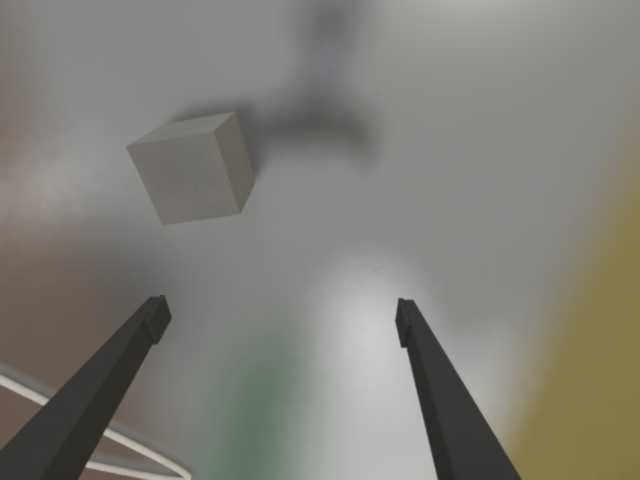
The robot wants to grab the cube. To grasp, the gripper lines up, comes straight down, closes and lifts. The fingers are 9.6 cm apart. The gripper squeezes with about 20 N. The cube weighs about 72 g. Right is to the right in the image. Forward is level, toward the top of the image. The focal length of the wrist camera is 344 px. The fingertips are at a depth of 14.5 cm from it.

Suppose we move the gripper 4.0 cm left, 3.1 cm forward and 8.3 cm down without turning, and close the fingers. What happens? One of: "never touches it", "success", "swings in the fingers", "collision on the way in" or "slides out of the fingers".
success
